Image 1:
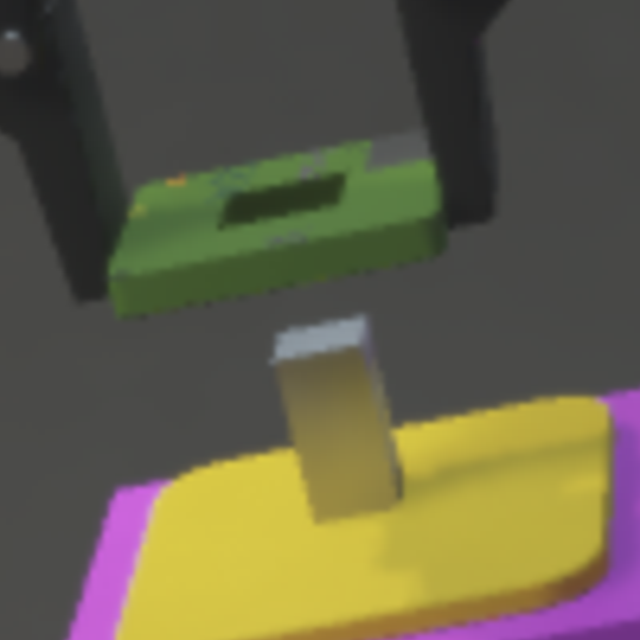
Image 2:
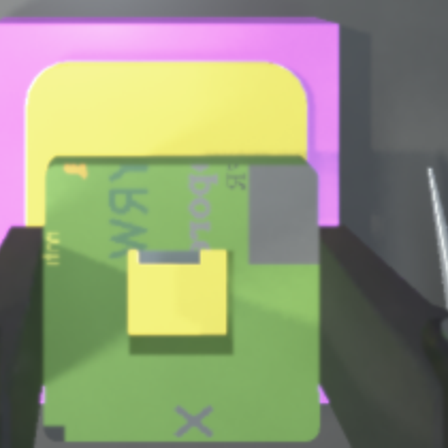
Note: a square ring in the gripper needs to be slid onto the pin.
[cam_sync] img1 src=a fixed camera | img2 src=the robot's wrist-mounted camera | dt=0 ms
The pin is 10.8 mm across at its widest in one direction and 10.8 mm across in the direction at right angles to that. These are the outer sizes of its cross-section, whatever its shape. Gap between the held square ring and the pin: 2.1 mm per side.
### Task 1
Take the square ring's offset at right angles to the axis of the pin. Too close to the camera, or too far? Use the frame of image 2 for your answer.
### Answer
Too far.
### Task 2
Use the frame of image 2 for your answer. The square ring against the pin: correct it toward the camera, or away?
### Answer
toward the camera
